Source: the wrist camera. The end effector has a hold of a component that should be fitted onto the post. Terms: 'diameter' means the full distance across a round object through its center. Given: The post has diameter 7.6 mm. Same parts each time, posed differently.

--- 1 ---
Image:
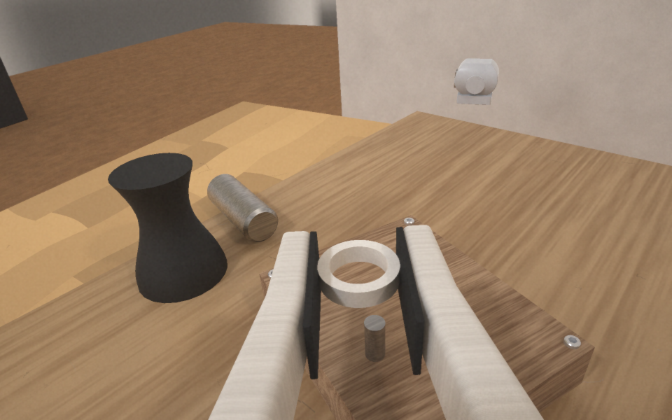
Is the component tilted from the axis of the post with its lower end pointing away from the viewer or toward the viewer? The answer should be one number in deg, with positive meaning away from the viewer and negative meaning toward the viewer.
0
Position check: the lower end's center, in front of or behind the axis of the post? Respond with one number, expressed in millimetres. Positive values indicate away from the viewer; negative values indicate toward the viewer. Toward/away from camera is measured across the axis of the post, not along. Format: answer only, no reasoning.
-1
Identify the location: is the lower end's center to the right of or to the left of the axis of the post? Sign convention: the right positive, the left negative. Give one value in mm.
-5
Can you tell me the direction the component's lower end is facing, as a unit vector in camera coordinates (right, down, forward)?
[0.06, 0.85, 0.53]

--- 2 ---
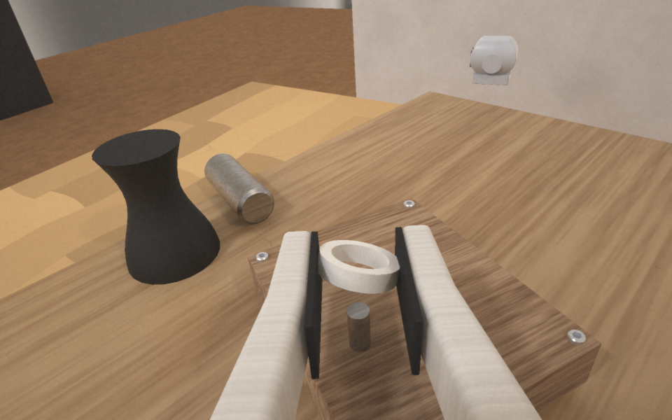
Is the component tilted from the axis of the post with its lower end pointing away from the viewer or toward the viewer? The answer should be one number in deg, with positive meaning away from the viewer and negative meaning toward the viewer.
-17
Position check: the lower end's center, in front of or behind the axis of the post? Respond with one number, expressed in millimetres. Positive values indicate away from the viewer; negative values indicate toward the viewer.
+5
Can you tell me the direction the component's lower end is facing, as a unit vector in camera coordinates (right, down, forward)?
[-0.17, 0.94, 0.28]

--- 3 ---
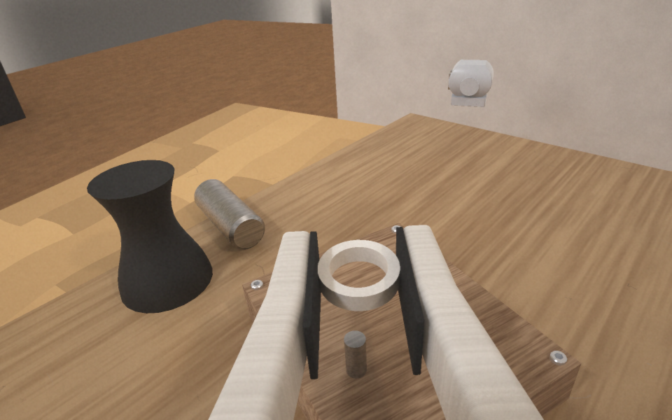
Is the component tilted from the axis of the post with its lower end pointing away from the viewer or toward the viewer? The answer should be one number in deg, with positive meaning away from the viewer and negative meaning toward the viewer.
+4
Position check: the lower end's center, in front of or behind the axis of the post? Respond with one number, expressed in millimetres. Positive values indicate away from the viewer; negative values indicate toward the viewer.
+5
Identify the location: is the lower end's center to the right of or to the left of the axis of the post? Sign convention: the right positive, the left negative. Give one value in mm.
+2
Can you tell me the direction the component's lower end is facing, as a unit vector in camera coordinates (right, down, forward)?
[0.06, 0.81, 0.58]

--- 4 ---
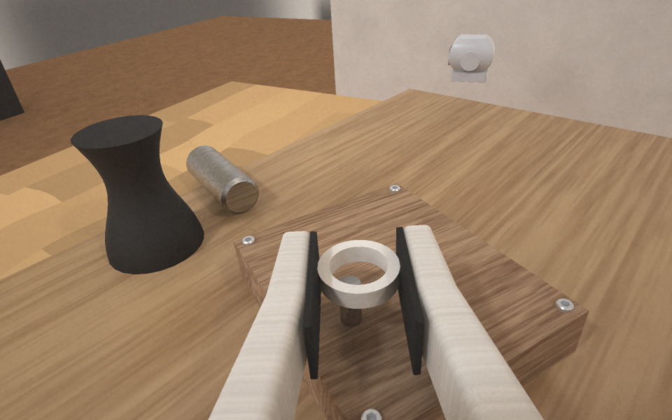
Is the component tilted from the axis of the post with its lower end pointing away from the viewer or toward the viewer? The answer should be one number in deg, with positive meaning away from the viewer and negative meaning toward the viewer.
0
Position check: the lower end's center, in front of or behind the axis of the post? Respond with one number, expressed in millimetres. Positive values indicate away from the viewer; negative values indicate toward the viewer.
+1
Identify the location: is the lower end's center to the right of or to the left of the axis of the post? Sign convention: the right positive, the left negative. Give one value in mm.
+3
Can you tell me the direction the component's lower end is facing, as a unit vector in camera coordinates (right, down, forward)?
[0.06, 0.84, 0.54]
